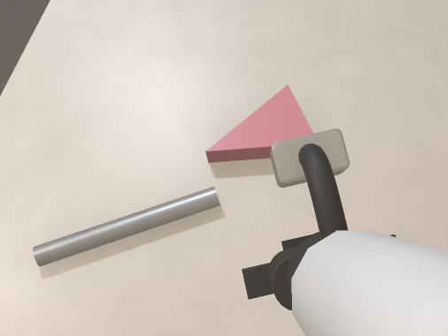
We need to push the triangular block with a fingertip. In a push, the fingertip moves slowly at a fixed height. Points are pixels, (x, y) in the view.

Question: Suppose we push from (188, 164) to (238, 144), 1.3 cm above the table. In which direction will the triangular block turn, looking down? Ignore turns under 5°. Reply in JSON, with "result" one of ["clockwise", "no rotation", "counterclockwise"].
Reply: {"result": "no rotation"}
